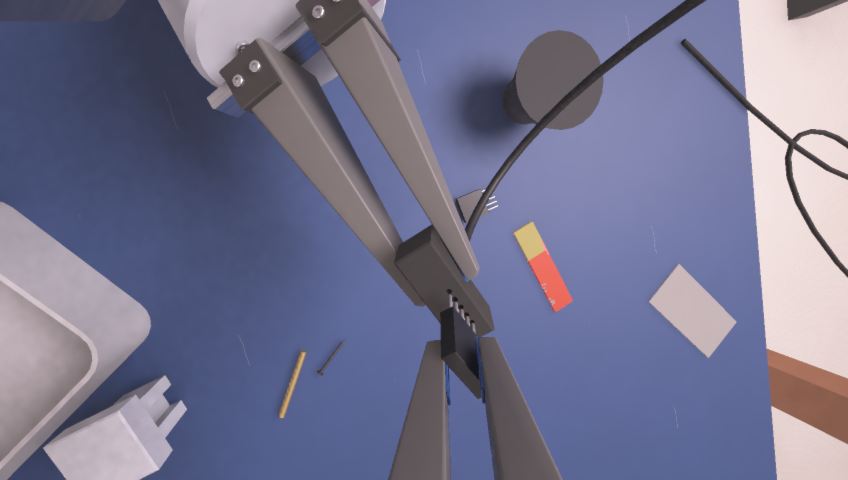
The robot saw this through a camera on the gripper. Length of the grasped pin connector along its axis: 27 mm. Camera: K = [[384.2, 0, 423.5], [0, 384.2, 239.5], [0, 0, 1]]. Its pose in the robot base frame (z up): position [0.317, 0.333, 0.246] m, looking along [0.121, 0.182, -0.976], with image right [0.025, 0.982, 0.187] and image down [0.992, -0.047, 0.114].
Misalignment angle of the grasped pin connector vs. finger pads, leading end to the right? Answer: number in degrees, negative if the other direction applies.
0
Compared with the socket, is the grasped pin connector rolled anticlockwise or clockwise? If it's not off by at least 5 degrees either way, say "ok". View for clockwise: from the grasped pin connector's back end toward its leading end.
ok
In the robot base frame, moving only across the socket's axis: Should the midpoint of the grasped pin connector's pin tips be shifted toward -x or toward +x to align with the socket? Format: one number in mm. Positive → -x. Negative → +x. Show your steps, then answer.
Move to the right ≈ -0.2 mm, along [-0.07, 0.96, 0.25]
Move away from the viewer ≈ 0.1 mm, along [0.97, 0.13, -0.22]
x: -0.2 × -0.07 + 0.1 × 0.97 = 0.1 mm
Final answer: -0.1
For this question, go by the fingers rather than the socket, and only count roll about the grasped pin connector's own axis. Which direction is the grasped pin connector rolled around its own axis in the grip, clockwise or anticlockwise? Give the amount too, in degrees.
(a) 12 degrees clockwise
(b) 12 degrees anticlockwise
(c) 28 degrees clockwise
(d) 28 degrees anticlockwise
d
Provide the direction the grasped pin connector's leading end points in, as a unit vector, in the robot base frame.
[-0.38, 0.21, -0.90]
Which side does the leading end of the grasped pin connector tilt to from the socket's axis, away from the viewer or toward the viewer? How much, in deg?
8 degrees toward
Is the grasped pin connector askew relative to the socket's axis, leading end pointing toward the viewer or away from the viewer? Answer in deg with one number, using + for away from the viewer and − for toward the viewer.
-8
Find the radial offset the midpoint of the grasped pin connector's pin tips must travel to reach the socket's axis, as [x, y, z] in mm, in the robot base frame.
[0.1, -0.2, -0.1]
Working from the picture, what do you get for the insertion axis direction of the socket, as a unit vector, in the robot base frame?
[-0.25, 0.23, -0.94]
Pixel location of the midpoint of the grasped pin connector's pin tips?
(461, 310)
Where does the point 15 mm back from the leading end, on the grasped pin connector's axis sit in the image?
(464, 344)
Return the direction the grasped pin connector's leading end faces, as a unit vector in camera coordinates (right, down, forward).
[0.03, -0.49, 0.87]
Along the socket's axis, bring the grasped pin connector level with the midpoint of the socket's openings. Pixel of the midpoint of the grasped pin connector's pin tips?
(461, 307)
